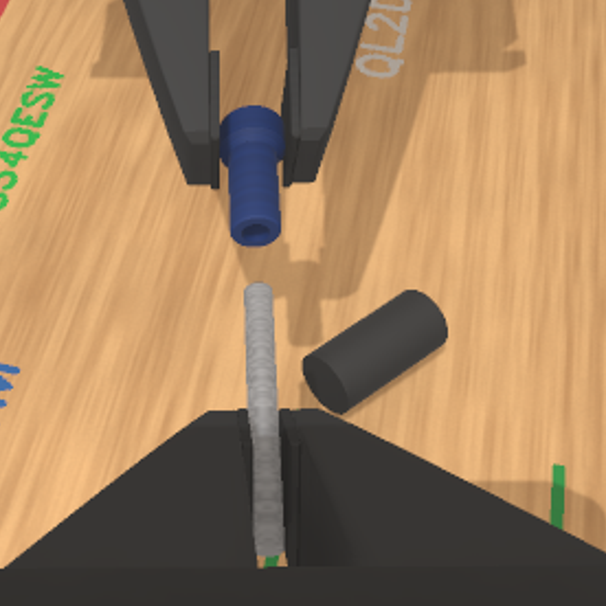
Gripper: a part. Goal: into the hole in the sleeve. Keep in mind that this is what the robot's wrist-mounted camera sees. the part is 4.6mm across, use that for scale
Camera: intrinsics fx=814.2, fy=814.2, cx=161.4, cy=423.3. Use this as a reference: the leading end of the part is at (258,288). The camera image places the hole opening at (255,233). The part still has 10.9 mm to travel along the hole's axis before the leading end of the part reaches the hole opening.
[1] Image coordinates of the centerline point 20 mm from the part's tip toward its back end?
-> (262,399)
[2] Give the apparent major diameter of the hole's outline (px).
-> 29
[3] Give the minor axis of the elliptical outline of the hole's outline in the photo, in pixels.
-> 18
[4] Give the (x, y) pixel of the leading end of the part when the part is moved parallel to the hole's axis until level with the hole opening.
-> (255,233)
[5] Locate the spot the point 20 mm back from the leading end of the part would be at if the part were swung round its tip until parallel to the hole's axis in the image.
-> (263,401)
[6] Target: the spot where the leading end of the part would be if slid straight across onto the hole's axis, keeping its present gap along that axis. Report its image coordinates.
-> (258,288)
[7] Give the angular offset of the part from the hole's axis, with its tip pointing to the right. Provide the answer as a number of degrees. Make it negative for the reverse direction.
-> 0
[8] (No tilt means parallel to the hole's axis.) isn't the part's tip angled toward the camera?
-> no
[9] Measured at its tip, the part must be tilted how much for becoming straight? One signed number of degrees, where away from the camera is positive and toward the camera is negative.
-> -2°
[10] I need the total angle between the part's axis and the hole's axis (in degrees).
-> 2
